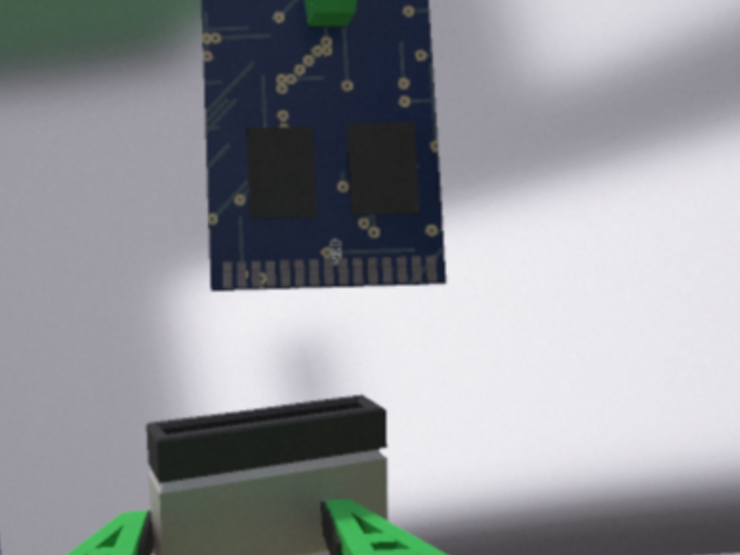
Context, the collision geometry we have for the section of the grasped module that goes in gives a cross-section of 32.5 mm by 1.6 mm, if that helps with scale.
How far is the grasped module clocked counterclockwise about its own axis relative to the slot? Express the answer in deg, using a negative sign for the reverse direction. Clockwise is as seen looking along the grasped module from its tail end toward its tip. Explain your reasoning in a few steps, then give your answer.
Across its tip, its midline runs from (210, 291) to (445, 284)
Matched to the slot, that would run from (215, 290) to (430, 286)
So it's rolled about 17° clockwise
Answer: -17

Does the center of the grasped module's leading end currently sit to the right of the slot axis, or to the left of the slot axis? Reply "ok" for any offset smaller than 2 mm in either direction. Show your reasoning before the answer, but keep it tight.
Tip at (327, 288), slot at (267, 414)
Gap along the axis ≈ 23.4 mm
Pushed straight in, it lands at (330, 450)
Its miss has a component of 62.0 px right
Scale that way ≈ 6.61 px/mm
Offset = 62.0 / 6.61 = 9.4 mm
Answer: right

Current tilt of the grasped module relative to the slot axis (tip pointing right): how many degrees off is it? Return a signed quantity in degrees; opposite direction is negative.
1

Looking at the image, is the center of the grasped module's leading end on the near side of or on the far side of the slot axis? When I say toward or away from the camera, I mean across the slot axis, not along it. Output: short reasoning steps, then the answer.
Tip at (327, 288), slot at (267, 414)
Gap along the axis ≈ 23.4 mm
Pushed straight in, it lands at (330, 450)
Its miss has a component of 34.4 px to the near side
Scale that way ≈ 2.44 px/mm
Offset = 34.4 / 2.44 = 14.1 mm
Answer: near side

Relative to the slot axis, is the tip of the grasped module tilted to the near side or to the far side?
near side
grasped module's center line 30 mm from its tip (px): (317, 78)
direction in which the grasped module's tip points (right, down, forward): [0.03, 0.99, -0.10]
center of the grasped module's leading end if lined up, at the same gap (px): (262, 273)
